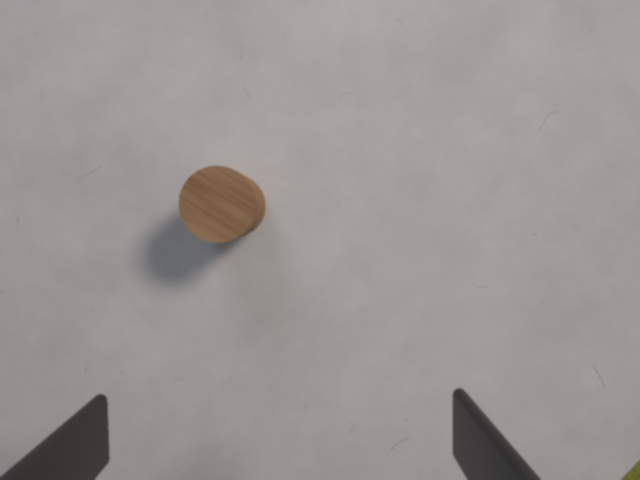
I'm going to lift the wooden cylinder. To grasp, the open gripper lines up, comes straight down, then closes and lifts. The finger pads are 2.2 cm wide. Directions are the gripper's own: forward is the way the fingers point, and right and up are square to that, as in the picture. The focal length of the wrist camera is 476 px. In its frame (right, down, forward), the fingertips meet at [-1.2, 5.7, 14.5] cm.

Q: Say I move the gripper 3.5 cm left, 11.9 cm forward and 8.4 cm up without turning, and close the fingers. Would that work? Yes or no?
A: Yes

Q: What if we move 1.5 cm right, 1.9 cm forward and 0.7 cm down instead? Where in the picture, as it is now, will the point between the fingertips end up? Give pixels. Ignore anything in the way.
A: [329, 419]

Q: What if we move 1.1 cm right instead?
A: [317, 424]

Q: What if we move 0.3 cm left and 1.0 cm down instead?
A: [271, 456]

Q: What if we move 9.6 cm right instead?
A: [594, 419]

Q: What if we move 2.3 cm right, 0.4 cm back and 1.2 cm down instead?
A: [357, 467]

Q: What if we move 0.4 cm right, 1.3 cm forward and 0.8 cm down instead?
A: [295, 429]

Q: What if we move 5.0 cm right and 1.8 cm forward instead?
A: [430, 398]

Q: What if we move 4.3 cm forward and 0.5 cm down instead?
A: [288, 389]
